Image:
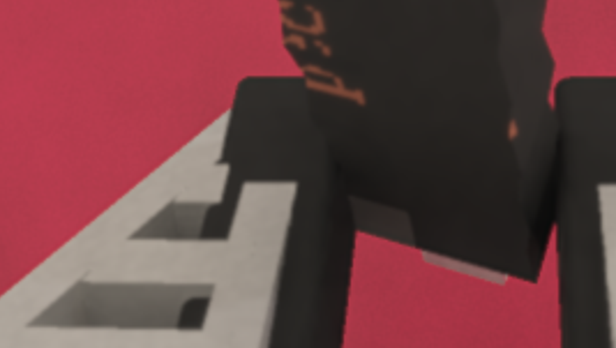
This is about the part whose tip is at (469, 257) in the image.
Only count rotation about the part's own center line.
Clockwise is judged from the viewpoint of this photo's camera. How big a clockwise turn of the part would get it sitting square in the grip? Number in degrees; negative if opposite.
-17

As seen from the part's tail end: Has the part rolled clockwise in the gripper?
Yes

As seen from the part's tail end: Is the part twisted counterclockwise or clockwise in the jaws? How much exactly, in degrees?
Clockwise, 17°
